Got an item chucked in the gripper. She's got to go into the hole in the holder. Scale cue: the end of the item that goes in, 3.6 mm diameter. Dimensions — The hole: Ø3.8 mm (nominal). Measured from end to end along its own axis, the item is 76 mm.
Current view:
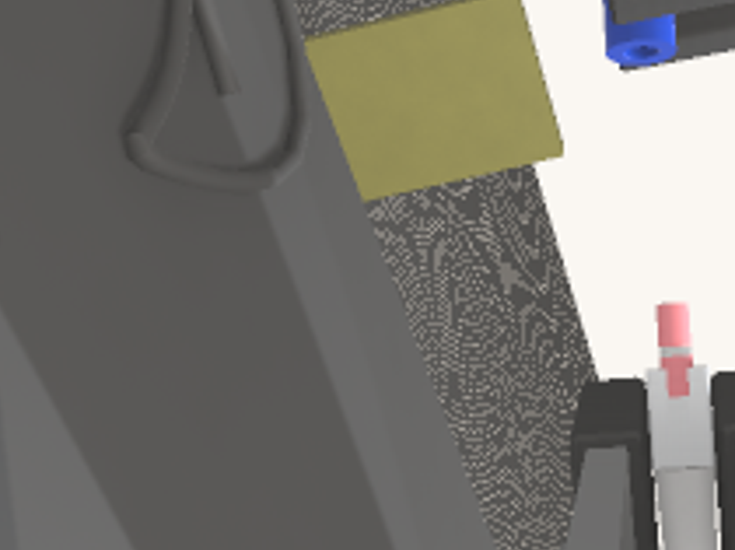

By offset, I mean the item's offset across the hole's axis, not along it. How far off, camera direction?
4.9 mm too far from the camera.
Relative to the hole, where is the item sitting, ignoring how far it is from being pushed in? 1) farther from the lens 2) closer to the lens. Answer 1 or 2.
1
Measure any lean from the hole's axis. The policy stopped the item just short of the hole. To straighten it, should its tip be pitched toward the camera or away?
Its tip should be pitched away from the camera.
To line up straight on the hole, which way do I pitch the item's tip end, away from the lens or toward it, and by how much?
Away from the lens, 8°
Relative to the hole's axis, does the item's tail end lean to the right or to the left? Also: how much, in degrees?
0°
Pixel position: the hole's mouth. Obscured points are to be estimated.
(641, 52)
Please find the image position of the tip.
(671, 303)
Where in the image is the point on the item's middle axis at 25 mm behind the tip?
(688, 529)
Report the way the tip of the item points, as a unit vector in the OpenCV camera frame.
[-0.07, -1.00, 0.07]
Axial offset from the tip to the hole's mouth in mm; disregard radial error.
28.0 mm
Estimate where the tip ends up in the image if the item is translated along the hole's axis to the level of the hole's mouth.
(654, 66)
